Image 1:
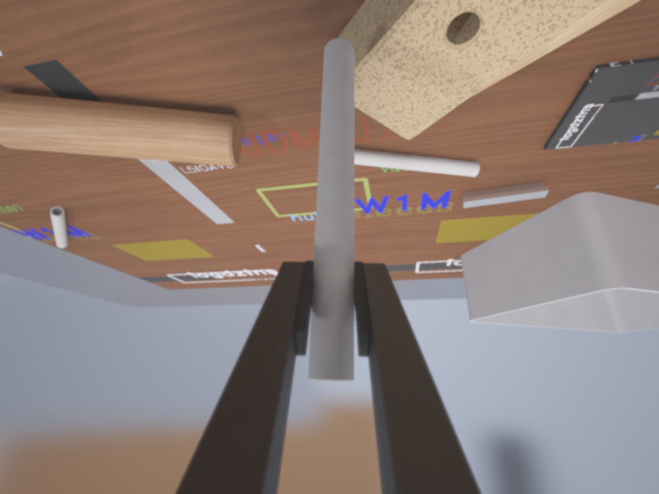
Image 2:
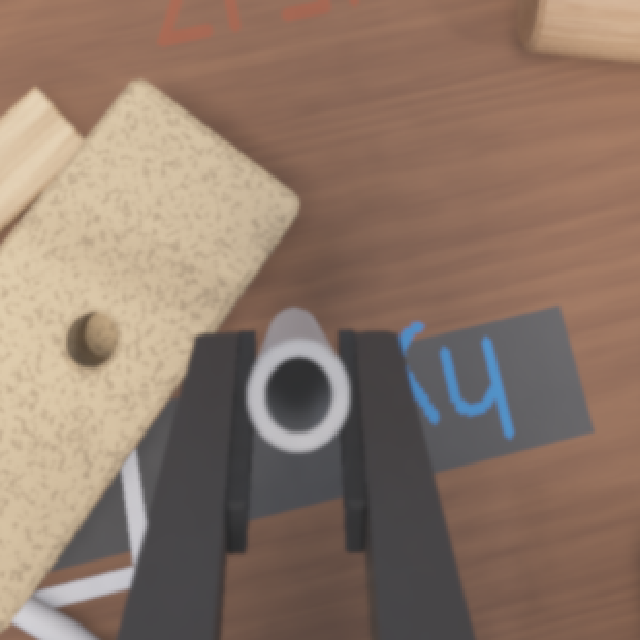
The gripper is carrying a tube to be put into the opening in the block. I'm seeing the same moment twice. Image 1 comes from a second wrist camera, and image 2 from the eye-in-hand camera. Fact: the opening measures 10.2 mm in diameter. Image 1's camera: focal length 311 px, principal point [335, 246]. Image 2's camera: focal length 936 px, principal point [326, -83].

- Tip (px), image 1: [339, 53]
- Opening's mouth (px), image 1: [463, 31]
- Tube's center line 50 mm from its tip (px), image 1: [335, 192]
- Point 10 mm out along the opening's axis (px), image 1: [468, 52]
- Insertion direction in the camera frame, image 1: [0.02, -0.92, 0.38]
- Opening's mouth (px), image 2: [90, 340]
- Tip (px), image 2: [294, 335]
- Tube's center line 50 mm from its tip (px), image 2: [295, 356]
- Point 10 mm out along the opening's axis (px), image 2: [79, 345]
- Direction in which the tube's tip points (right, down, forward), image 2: [-0.04, 0.36, 0.93]
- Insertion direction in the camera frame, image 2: [-0.03, 0.33, 0.94]
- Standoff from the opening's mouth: 9.4 mm
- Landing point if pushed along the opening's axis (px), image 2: [294, 330]
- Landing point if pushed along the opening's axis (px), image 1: [339, 33]
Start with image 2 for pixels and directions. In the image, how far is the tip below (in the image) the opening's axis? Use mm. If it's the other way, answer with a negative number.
-1.6
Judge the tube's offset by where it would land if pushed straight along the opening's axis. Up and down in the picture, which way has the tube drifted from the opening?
Up
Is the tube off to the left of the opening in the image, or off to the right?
It's off to the right.
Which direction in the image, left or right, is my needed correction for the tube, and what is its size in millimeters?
Left, 39.8 mm
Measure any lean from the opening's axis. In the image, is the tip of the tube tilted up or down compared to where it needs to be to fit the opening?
down
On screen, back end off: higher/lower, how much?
Higher, 2°
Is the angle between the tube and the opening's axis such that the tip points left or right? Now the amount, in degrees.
0 degrees
